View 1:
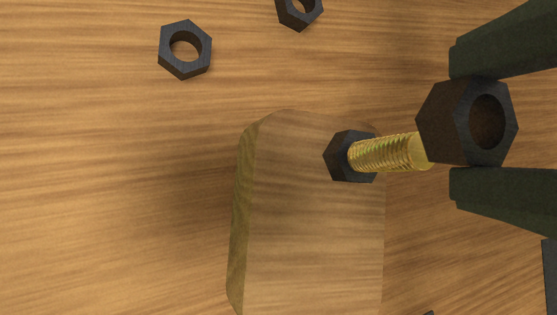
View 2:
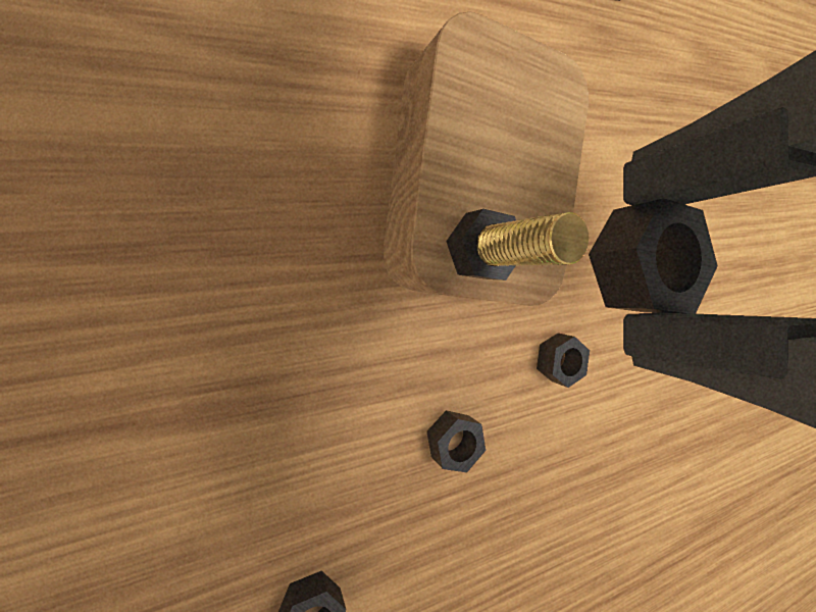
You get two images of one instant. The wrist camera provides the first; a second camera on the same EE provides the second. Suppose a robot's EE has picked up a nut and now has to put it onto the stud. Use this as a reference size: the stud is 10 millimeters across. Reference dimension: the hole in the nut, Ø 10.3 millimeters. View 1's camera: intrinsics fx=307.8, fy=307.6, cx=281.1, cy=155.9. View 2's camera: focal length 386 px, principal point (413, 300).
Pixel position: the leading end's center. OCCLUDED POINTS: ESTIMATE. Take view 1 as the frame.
(446, 125)

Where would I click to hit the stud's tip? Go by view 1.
(424, 150)

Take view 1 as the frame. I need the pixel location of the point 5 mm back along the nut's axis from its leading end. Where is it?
(469, 123)

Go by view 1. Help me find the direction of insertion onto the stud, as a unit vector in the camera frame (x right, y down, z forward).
[-0.39, 0.06, 0.92]

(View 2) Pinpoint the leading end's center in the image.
(627, 262)

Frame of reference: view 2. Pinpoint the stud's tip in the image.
(570, 238)

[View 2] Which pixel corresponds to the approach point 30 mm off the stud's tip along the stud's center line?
(770, 220)

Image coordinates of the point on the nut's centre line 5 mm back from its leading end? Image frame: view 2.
(656, 259)

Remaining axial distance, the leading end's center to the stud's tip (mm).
9.3 mm

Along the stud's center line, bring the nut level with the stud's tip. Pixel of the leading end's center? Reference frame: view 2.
(583, 263)

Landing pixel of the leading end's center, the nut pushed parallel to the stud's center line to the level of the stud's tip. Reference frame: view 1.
(411, 131)

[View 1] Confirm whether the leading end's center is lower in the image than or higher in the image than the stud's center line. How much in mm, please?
4.8 mm higher

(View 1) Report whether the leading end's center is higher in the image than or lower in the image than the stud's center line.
higher

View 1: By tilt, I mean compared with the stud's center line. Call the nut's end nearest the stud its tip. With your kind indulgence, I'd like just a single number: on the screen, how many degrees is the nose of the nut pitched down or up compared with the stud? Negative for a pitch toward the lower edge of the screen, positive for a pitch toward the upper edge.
+4°

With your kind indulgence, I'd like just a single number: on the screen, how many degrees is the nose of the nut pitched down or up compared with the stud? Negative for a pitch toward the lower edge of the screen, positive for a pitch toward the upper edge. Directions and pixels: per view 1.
+4°

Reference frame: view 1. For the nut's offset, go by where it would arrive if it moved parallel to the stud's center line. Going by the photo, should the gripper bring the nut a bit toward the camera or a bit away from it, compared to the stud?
A bit away from the camera, 3.0 mm.
